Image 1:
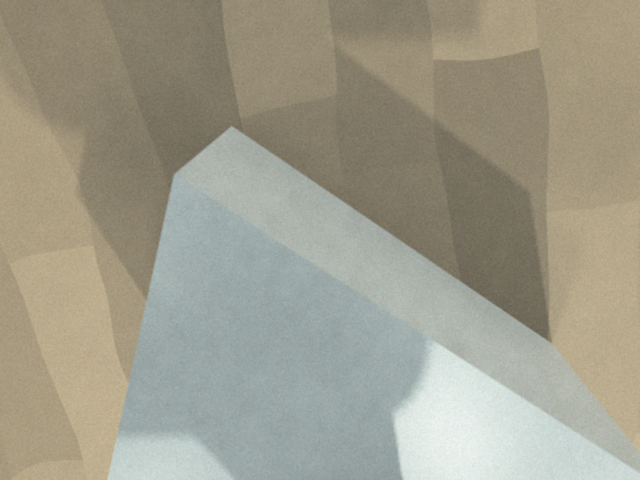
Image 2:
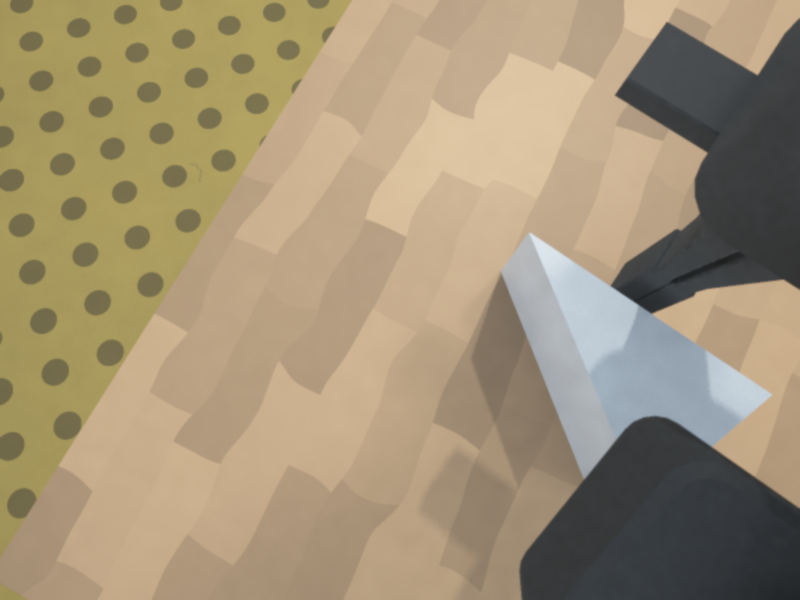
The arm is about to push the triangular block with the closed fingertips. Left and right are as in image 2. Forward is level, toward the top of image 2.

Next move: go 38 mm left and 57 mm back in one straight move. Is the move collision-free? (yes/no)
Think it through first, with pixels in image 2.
Path of the gripper's tip: (631, 290) to (536, 456)
Height above the table: 14 mm to 14 mm
After 9 mm, a finger hits the triangular block at (642, 309).
Answer: no
